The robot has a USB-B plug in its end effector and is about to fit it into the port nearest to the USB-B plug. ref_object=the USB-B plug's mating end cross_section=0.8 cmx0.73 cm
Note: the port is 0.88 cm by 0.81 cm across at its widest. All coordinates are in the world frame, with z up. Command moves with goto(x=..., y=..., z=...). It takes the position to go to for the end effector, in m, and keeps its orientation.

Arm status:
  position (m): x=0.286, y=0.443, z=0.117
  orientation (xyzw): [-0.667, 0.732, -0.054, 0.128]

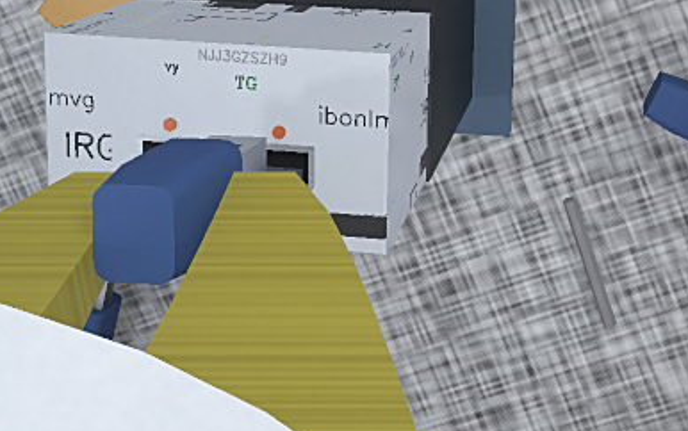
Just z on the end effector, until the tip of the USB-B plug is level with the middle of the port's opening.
goto(x=0.286, y=0.443, z=0.108)
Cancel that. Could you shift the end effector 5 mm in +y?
goto(x=0.286, y=0.448, z=0.117)
